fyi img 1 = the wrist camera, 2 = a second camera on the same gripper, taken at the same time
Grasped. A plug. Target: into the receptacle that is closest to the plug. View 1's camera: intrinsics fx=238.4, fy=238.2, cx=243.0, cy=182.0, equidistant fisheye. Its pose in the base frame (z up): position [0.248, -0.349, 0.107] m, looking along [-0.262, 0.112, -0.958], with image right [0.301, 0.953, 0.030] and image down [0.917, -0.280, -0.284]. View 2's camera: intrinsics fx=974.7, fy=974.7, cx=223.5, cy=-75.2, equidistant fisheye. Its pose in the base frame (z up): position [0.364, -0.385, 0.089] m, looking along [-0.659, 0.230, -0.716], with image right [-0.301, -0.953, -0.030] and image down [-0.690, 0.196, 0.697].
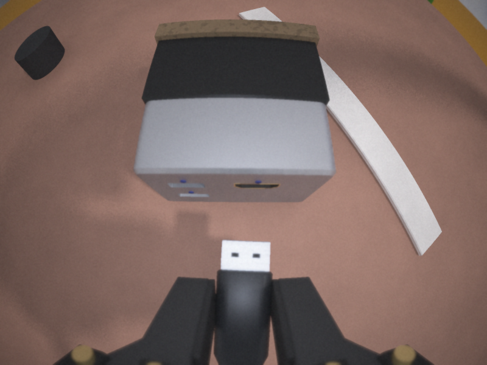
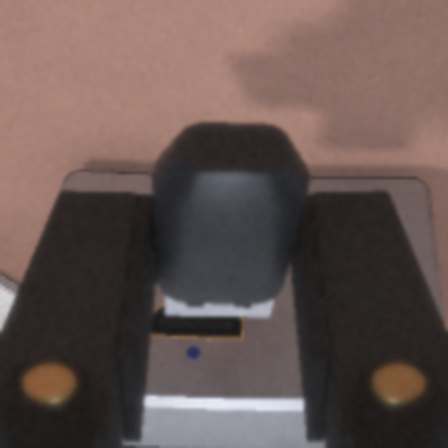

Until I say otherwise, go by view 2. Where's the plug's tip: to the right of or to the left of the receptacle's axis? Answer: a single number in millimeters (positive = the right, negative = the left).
3.4
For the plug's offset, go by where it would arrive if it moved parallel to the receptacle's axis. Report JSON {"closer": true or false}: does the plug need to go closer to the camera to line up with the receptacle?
{"closer": false}
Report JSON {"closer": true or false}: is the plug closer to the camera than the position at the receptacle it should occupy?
{"closer": true}
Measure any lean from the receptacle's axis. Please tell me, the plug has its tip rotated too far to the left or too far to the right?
Too far to the left.
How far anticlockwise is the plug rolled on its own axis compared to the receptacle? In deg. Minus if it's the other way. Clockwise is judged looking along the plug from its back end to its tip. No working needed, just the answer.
2
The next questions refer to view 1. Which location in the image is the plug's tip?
(246, 241)
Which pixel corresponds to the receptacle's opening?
(256, 186)
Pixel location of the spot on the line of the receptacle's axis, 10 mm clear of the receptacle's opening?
(257, 215)
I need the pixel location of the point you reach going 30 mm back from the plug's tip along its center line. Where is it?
(241, 337)
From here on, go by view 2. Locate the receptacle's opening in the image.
(194, 321)
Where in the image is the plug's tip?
(217, 301)
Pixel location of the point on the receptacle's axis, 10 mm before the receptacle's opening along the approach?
(193, 296)
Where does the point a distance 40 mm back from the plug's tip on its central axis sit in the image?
(233, 156)
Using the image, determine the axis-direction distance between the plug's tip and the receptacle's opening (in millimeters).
18.7 mm
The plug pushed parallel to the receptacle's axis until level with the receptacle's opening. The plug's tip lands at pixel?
(218, 349)
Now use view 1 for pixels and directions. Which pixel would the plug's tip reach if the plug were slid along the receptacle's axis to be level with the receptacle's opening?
(246, 182)
